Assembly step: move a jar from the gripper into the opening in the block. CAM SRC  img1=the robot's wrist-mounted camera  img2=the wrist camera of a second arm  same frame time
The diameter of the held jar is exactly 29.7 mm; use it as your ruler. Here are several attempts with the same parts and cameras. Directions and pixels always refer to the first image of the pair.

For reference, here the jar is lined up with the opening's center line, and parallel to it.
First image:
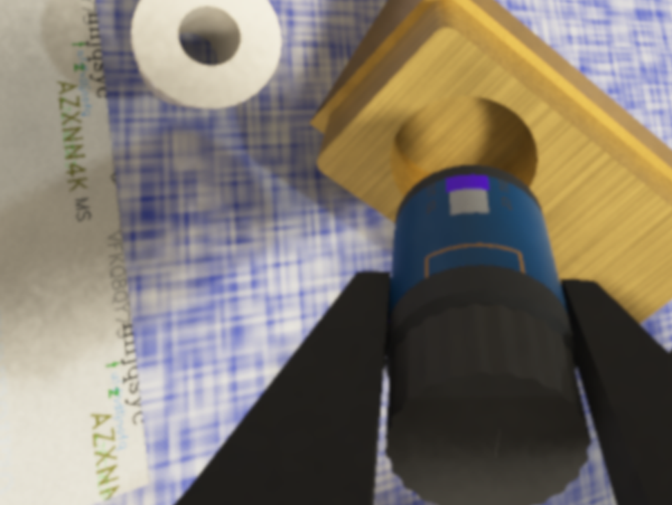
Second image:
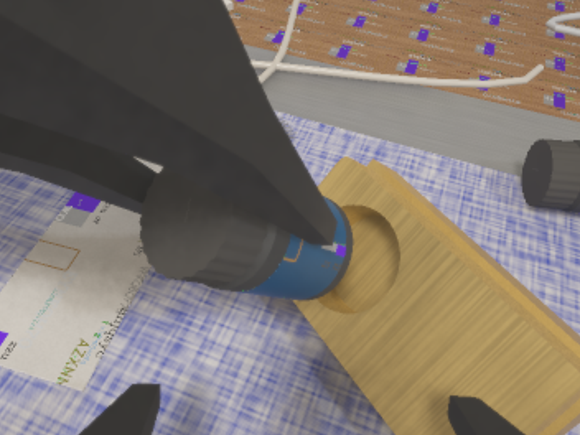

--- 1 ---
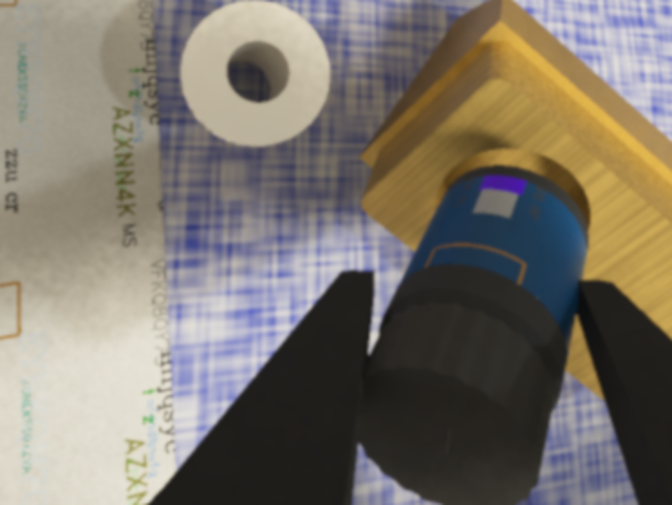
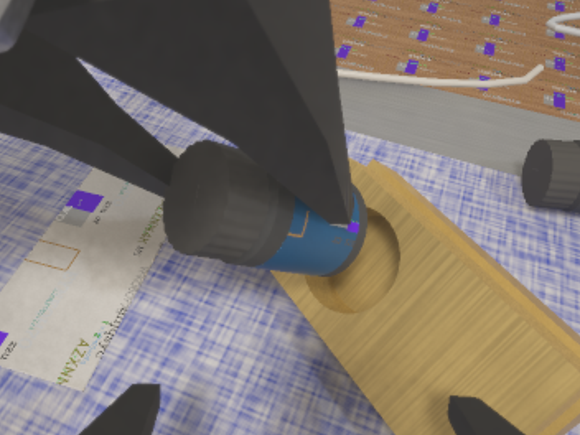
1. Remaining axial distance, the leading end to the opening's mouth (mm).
12.3 mm
